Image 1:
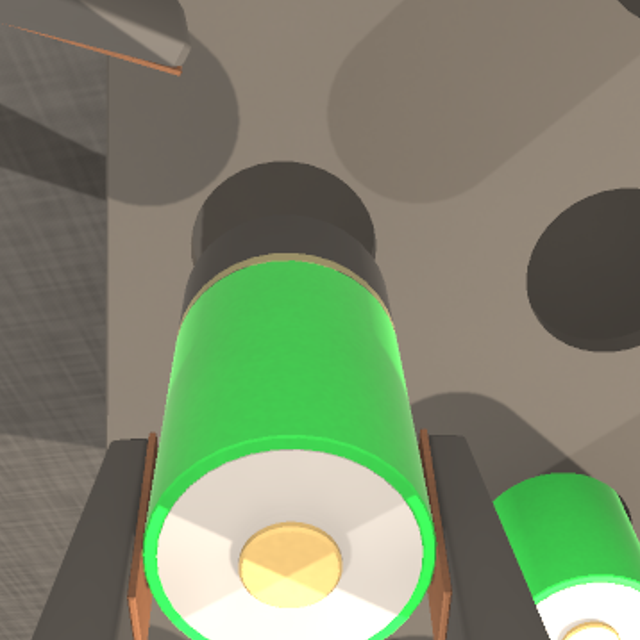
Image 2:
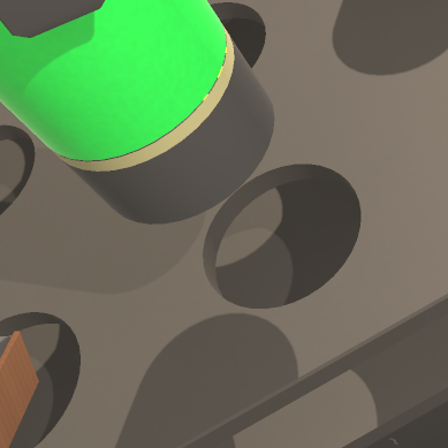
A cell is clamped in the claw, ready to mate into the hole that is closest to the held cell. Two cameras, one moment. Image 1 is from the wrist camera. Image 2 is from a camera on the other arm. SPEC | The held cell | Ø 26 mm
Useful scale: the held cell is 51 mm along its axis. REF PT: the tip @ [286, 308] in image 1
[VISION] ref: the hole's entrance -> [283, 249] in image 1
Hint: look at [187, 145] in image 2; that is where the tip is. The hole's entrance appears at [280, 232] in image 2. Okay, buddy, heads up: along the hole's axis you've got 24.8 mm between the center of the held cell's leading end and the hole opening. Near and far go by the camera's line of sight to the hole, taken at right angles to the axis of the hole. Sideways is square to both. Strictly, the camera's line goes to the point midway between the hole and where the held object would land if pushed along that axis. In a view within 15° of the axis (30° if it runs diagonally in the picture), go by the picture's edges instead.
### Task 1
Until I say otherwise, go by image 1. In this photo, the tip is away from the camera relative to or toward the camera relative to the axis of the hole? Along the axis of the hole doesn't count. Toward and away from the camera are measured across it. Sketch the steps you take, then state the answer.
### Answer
Image 1: tip at [286, 308], hole at [283, 249]
Image 2: tip at [187, 145], hole at [280, 232]
Let g be the gap along the axis, d the offset away from image 1's camera, and s the offset to the right in image 1
s ≈ 0.2 mm
In image 1 it looks 7.5 mm out along the axis: 0.4 g + 0.92 d = 7.5
In image 2 it looks 17.0 mm out along the axis: 0.67 g - 0.07 d + 0.74 s = 17.0
Solving: g = 24.9 mm, d = -2.7 mm
Answer: Toward
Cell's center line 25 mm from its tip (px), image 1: [288, 411]
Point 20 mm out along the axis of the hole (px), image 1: [284, 309]
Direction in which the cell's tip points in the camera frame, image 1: [-0.04, -0.47, 0.88]
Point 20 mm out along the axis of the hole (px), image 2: [221, 157]
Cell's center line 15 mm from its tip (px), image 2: [125, 70]
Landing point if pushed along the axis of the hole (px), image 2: [266, 240]
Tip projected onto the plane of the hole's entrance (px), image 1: [285, 233]
